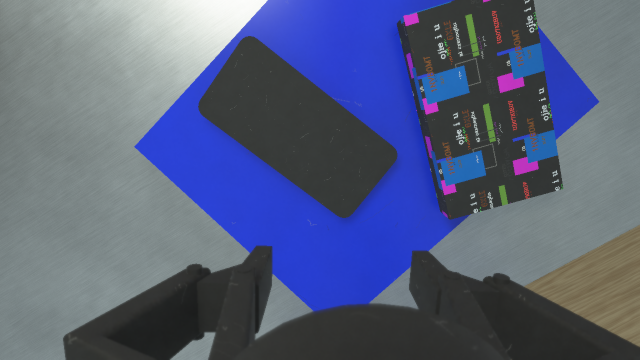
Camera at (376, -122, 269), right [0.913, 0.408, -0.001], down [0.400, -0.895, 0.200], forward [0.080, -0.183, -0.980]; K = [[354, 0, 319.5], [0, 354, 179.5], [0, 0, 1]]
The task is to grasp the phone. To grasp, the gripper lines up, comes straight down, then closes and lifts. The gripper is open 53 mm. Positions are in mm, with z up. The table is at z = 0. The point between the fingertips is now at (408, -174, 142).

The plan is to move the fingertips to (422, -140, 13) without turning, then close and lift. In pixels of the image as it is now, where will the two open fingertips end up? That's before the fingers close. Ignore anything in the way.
(332, 156) and (405, 158)

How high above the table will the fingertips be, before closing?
13 mm

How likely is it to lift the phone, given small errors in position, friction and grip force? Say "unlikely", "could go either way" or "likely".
unlikely

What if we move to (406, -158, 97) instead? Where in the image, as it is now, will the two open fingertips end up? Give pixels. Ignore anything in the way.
(292, 197) and (398, 201)

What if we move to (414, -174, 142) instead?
(286, 272) and (424, 276)

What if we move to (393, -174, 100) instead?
(256, 217) and (362, 220)

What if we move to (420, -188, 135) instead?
(287, 299) and (415, 303)
